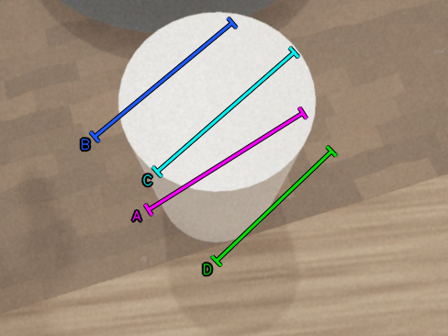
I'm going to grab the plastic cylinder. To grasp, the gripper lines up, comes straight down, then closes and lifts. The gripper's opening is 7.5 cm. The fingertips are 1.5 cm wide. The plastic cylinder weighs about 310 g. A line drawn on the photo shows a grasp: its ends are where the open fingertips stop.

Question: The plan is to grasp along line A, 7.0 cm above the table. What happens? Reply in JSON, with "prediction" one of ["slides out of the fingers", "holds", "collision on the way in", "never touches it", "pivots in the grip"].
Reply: {"prediction": "holds"}
